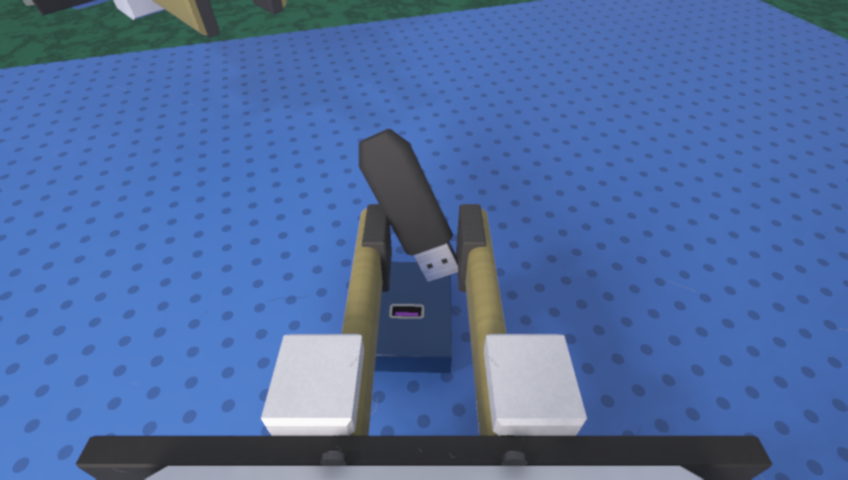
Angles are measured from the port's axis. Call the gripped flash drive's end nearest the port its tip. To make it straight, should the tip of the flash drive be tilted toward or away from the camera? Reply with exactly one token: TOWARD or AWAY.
AWAY

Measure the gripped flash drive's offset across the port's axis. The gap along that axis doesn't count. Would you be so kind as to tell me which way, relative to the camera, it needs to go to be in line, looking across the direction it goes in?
Away from the camera

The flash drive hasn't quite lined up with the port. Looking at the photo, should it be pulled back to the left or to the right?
It should be pulled back to the left.

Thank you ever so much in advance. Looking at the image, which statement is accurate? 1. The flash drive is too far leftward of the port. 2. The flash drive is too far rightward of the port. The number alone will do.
2

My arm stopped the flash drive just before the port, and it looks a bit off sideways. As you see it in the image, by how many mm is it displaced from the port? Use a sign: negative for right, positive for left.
-14.1 mm

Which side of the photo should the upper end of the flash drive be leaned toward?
The right.

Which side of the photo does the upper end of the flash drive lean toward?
The left.

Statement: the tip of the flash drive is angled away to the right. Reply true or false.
true
